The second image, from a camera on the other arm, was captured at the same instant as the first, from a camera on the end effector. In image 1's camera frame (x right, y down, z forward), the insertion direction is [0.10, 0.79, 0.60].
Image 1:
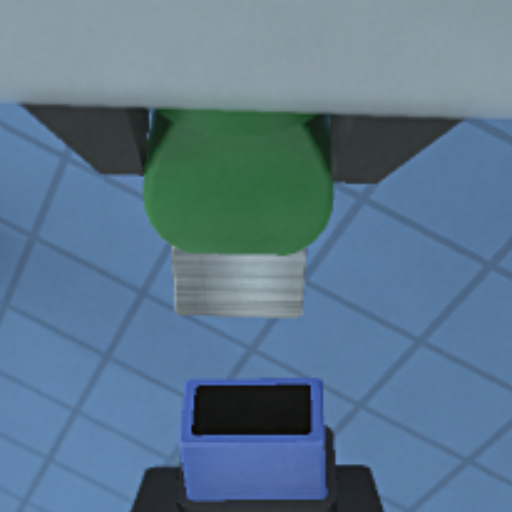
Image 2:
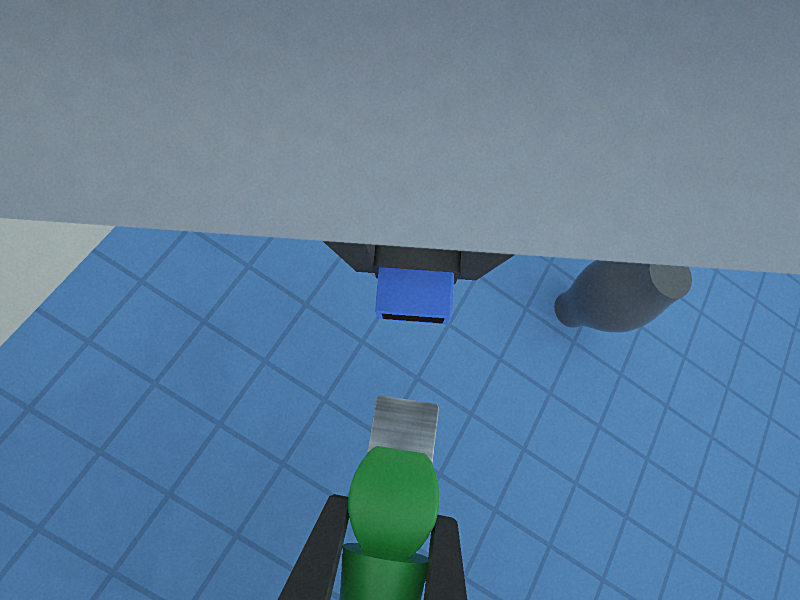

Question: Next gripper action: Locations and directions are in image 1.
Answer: Tilt the held insert's tail end 3 degrees left and 9 degrees to the far side, pivoting on its leading end. Then push it straight in.

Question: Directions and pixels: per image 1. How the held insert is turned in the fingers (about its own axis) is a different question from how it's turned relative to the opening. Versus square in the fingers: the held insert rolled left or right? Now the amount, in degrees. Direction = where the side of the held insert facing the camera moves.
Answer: 0 degrees
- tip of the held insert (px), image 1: (239, 291)
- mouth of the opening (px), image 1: (252, 409)
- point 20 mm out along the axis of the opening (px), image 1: (242, 306)
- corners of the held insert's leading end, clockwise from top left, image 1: (182, 265), (298, 267), (299, 318), (178, 315)
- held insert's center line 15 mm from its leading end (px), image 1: (239, 212)
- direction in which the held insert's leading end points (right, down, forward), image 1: [0.04, 0.69, 0.72]
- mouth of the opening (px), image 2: (412, 318)
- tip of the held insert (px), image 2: (407, 401)
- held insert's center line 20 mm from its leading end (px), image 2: (396, 481)
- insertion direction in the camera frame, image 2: [0.08, -0.98, 0.20]
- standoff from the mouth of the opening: 22.3 mm
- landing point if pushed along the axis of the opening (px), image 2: (413, 318)
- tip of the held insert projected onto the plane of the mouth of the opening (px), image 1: (249, 407)

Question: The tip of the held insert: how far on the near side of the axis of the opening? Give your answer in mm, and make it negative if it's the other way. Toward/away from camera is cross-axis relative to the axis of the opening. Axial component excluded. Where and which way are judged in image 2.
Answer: -0.4

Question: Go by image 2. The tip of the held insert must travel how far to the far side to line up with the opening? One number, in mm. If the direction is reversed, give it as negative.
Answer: -0.4
